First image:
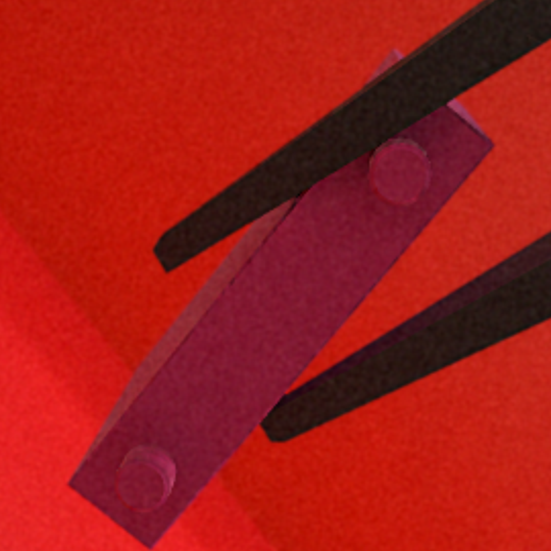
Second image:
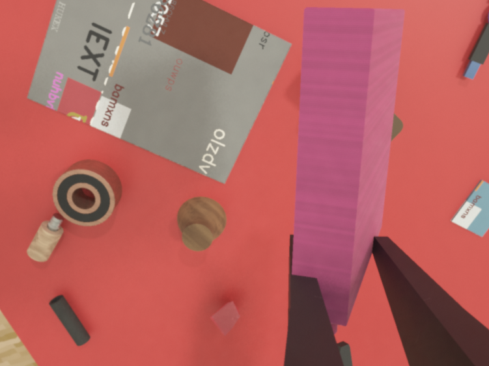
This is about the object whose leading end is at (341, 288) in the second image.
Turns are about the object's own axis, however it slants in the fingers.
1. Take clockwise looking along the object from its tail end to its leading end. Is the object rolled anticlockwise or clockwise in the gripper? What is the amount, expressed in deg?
clockwise, 19.5°
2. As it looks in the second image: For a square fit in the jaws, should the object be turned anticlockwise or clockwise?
anticlockwise
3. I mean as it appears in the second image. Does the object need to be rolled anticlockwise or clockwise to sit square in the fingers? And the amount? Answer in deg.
anticlockwise, 19.5°
